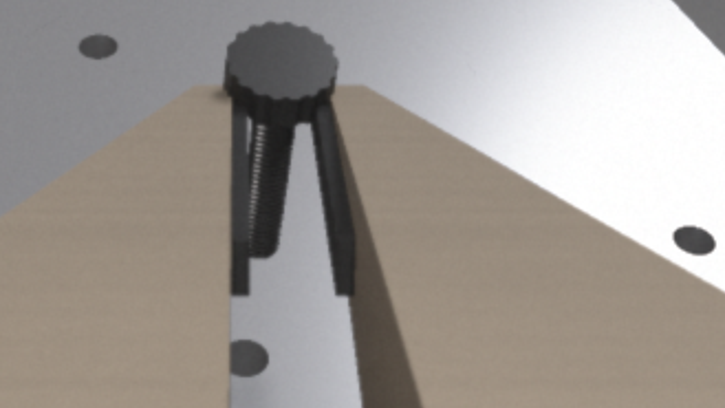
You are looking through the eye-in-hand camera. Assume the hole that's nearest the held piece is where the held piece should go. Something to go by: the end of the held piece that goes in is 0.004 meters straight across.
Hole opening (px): [244, 358]
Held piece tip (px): [258, 244]
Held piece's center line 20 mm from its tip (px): [277, 96]
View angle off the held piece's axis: 39.9°
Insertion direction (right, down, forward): [-0.03, 0.77, 0.63]
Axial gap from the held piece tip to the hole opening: 10.3 mm
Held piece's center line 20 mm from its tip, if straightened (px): [267, 82]
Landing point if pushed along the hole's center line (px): [254, 317]

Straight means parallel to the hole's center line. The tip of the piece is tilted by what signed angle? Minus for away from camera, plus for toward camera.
-4.6°

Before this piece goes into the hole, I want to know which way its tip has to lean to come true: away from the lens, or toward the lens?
Toward the lens

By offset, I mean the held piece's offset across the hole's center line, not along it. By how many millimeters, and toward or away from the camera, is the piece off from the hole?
5.2 mm away from the camera.
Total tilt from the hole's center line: 5.3°
